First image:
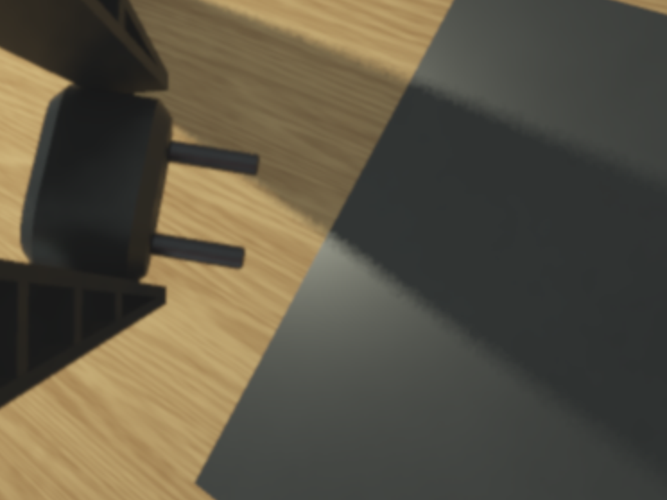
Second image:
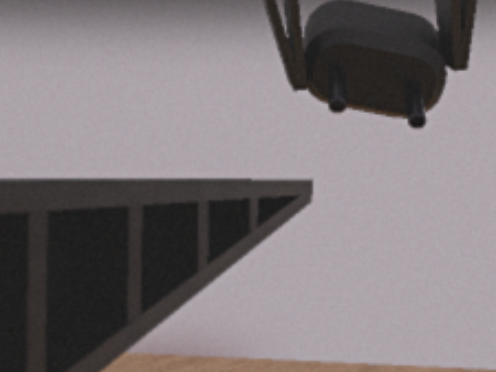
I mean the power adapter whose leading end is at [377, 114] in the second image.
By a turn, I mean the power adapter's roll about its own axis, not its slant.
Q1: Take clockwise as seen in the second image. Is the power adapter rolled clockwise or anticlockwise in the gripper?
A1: clockwise

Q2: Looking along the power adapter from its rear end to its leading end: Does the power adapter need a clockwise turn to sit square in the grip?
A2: yes
